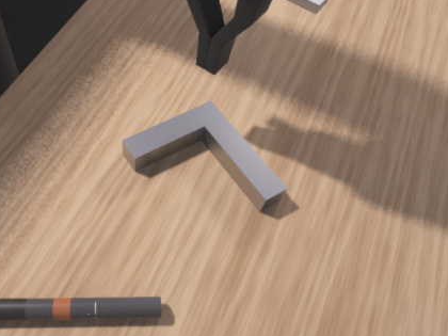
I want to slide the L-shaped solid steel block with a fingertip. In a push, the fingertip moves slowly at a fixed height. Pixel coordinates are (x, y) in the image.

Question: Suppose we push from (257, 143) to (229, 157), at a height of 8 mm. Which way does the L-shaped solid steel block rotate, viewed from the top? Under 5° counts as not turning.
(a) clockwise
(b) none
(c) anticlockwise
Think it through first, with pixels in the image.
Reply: In the image, it goes mostly left.
The center of mass is at (205, 148).
The push's line passes below the center of mass.
Pushing left, below the center of mass, turns it clockwise.
Answer: a
